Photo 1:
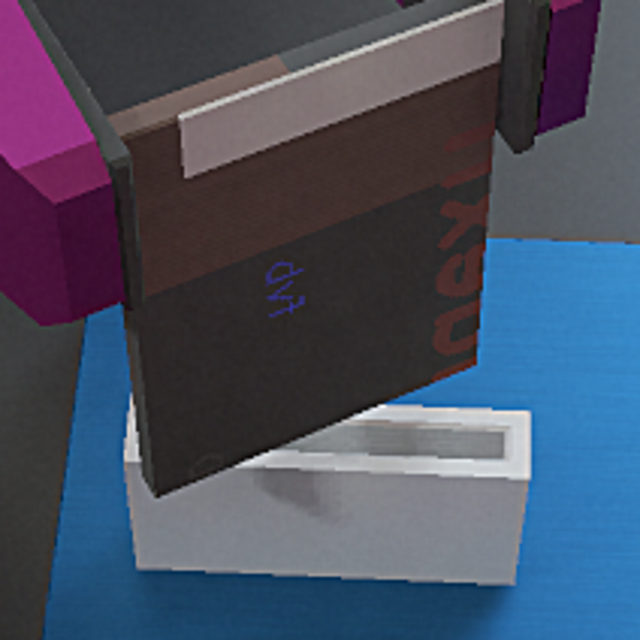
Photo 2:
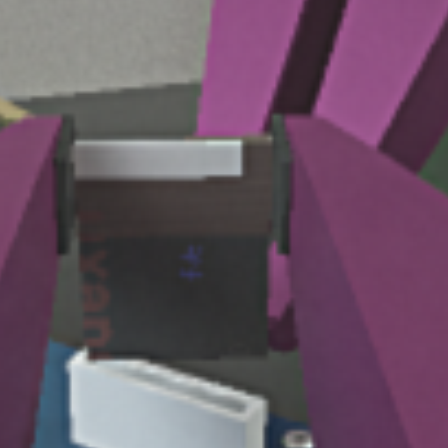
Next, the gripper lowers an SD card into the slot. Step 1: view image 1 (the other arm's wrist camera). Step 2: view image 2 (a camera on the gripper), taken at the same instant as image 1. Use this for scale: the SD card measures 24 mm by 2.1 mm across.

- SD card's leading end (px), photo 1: (312, 421)
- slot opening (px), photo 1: (328, 435)
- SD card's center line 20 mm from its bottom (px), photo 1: (309, 210)
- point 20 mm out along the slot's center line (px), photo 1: (329, 245)
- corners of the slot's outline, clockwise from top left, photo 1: (151, 413), (506, 429), (506, 458), (148, 442)
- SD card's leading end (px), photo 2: (176, 356)
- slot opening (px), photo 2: (164, 381)
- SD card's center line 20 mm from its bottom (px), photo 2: (174, 226)
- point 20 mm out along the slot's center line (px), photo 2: (164, 250)
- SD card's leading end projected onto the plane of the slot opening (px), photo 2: (176, 378)
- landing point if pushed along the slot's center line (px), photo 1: (312, 452)
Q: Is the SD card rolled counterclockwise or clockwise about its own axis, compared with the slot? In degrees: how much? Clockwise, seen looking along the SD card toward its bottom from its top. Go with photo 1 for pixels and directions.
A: 31° counterclockwise
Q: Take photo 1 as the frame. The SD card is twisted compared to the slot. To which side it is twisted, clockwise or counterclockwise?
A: Counterclockwise
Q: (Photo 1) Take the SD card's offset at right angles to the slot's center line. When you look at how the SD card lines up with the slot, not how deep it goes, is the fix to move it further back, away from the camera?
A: Yes
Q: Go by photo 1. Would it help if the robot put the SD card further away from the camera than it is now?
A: Yes
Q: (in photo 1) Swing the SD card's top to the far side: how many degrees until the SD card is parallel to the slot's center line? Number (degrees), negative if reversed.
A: -3
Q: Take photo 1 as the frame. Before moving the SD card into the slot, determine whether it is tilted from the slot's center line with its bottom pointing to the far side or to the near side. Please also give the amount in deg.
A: 3° to the near side
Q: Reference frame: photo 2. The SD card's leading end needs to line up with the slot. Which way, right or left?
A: left
